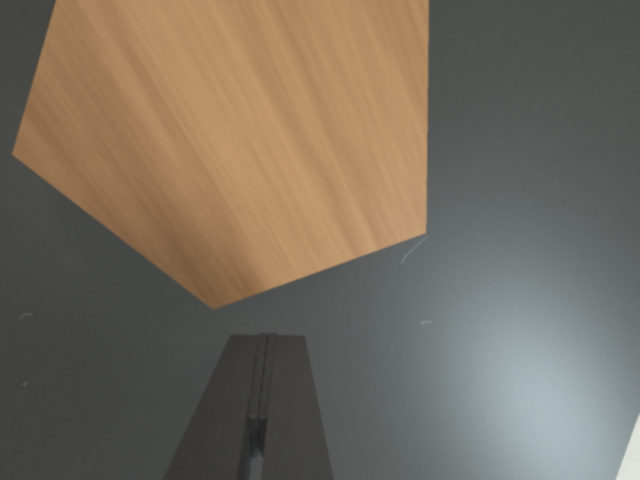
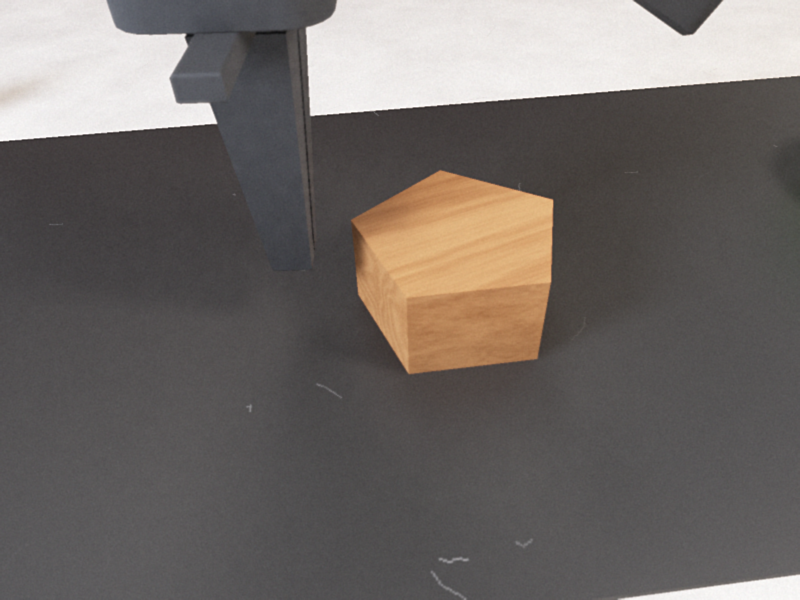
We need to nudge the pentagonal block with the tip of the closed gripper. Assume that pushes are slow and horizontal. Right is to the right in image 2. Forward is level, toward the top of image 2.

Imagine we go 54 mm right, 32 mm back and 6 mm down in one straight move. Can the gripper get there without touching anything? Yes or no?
No
